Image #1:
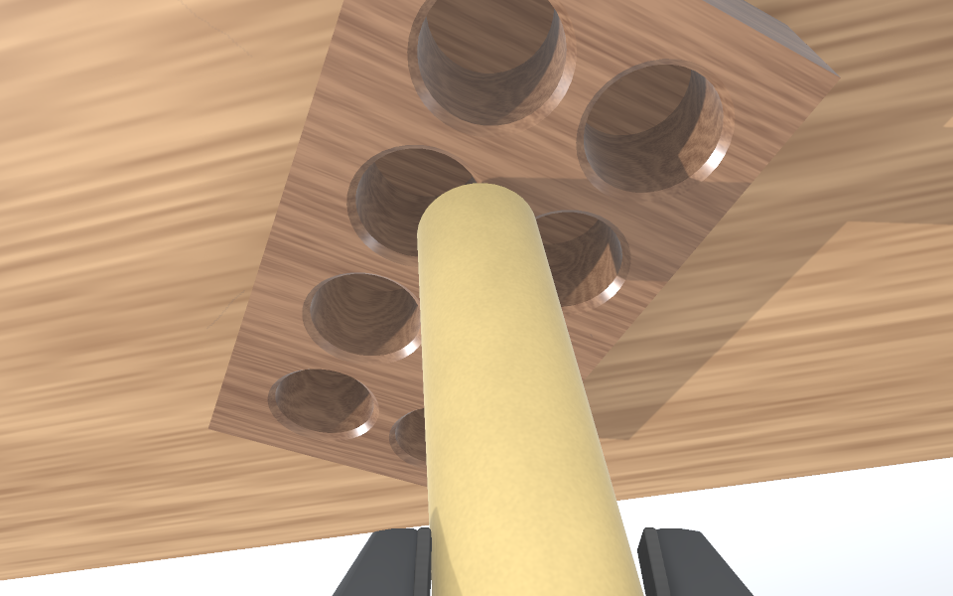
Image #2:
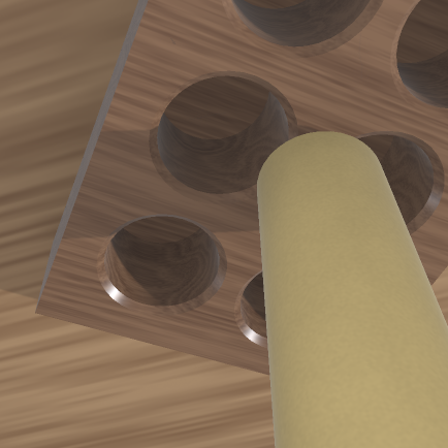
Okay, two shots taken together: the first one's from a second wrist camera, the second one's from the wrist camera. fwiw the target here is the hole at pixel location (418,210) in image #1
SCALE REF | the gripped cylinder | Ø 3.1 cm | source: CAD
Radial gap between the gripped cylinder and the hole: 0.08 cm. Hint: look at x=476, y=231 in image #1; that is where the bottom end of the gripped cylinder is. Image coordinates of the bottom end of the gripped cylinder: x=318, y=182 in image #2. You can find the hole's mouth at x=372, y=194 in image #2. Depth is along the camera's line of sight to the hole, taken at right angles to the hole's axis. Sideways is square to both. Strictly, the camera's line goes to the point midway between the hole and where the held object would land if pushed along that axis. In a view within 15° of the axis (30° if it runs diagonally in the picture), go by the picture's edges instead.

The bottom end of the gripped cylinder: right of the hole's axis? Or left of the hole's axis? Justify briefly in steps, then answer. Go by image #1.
Tip at x=476, y=231, hole at x=418, y=210
Gap along the axis ≈ 1.4 mm
Pushed straight in, it lands at x=476, y=228
Its miss has a component of 58.8 px right
Scale that way ≈ 3.88 px/mm
Offset = 58.8 / 3.88 = 15.2 mm
Answer: Right
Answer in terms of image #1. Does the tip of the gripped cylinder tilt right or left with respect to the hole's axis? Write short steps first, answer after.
Tip at x=476, y=231
50 mm back along its center line: x=499, y=371
If it were straight, that would be at x=476, y=373
The difference has a component of 22.6 px right
At about 4.92 px/mm, that's 22.6 / 4.92 = 4.6 mm
Its tail end leans asin(4.6 / 50) = 5° that way, so its tip points left
Answer: Left
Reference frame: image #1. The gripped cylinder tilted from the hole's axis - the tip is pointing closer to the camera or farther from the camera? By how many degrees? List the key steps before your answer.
Tip at x=476, y=231
50 mm back along its center line: x=499, y=371
If it were straight, that would be at x=476, y=373
The difference has a component of 2.8 px closer to the camera
At about 3.42 px/mm, that's 2.8 / 3.42 = 0.8 mm
Its tail end leans asin(0.8 / 50) = 1° that way, so its tip points farther from the camera
Answer: Farther, 1 degree
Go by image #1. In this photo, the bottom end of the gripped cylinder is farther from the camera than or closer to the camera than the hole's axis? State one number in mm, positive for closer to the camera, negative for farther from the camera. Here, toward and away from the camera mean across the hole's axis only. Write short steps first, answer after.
Image #1: tip at x=476, y=231, hole at x=418, y=210
Image #2: tip at x=318, y=182, hole at x=372, y=194
Let g be the gap along the axis, d the offset away from image #1's camera, and s the offset to the right in image #1
s ≈ 15.1 mm
In image #1 it looks 3.4 mm out along the axis: 0.55 g + 0.83 d - 0.07 s = 3.4
In image #2 it looks -8.8 mm out along the axis: 0.6 g - 0.66 d - 0.44 s = -8.8
Solving: g = 1.3 mm, d = 4.5 mm
Answer: -4.5
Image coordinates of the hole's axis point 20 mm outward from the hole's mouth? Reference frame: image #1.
x=413, y=257
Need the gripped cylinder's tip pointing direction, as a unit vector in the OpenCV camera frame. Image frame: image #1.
[-0.09, -0.66, 0.75]
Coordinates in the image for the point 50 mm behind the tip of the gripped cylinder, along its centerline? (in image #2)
x=351, y=325
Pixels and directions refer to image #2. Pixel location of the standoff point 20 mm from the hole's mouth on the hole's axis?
x=397, y=240
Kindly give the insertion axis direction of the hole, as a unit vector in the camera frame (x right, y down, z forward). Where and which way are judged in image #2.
[-0.01, -0.54, 0.84]
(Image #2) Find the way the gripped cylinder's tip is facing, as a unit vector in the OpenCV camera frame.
[0.08, -0.55, 0.83]
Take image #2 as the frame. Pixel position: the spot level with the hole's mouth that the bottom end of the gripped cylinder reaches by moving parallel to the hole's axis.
x=317, y=179
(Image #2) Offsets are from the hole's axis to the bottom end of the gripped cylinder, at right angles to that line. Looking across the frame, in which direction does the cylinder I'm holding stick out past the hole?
To the left.
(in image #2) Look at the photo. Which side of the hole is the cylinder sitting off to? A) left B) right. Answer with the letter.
A
